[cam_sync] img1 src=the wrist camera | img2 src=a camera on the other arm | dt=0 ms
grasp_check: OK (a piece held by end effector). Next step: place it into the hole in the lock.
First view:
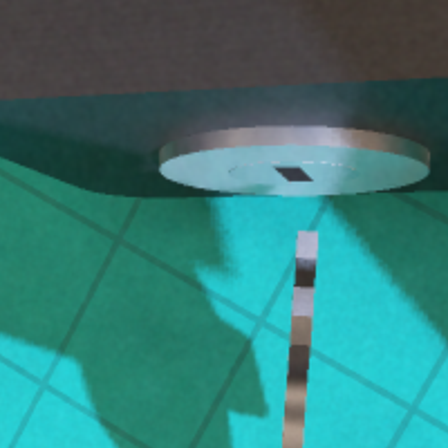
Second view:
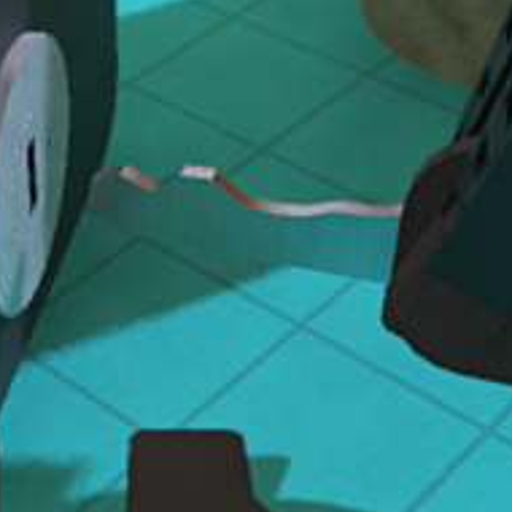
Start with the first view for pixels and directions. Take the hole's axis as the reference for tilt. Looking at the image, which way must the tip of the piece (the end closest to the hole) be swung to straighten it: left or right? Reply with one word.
left

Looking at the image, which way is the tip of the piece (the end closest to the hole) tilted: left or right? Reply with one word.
right

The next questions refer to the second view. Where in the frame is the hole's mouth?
(31, 176)

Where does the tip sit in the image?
(94, 186)

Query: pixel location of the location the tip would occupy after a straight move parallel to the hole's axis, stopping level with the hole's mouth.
(36, 178)

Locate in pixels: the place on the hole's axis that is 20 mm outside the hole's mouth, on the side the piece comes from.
(225, 202)

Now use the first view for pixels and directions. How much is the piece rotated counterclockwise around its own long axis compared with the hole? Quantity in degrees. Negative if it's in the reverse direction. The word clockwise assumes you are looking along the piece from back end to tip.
-11.5

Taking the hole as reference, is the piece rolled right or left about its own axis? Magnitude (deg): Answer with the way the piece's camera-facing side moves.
Right, 11.5 degrees

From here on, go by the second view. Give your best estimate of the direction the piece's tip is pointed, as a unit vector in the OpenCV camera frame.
[-0.94, -0.18, 0.27]

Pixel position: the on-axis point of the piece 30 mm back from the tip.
(388, 241)

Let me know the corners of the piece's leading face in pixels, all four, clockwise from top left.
(97, 171), (96, 192), (90, 201), (91, 180)

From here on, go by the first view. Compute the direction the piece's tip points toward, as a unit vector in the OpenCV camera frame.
[0.07, -1.00, -0.06]

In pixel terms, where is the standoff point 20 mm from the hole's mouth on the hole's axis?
(292, 357)

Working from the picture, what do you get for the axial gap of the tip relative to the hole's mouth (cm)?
0.6 cm

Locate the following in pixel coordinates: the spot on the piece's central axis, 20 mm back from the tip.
(294, 412)

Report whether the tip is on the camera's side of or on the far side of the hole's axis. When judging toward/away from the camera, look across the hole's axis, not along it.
Far side

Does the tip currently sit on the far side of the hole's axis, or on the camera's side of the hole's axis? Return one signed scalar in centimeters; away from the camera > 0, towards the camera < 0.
+0.1

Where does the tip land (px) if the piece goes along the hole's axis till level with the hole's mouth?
(308, 176)

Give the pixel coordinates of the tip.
(307, 232)

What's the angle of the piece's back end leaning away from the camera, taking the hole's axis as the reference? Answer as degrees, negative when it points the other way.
+1.2

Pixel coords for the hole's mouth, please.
(294, 174)

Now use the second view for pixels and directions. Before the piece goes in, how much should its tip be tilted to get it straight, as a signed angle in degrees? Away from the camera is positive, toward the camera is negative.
-2.7°
